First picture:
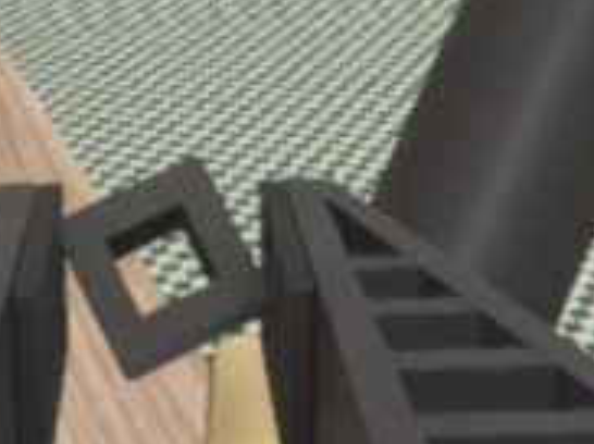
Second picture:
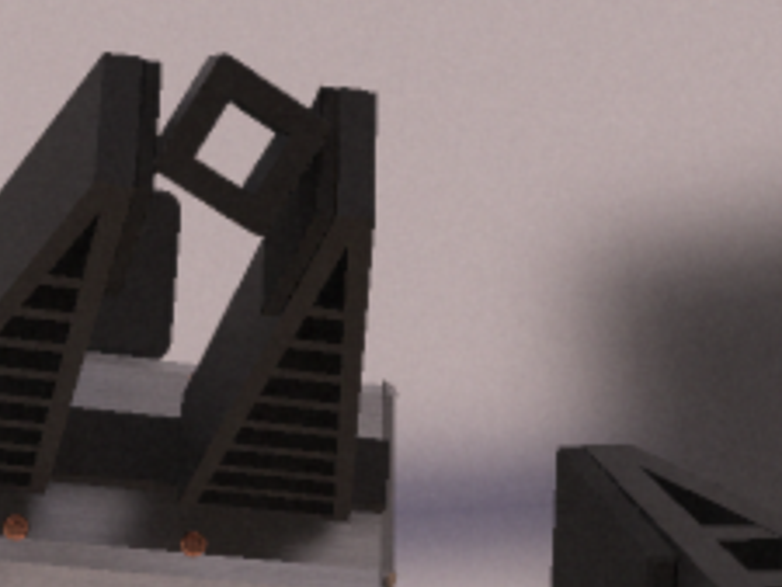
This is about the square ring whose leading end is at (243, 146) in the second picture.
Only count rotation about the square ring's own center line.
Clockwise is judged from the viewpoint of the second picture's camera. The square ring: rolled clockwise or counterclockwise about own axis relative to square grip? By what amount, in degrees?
clockwise, 25 degrees

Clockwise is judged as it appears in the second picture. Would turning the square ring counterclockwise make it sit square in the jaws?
yes
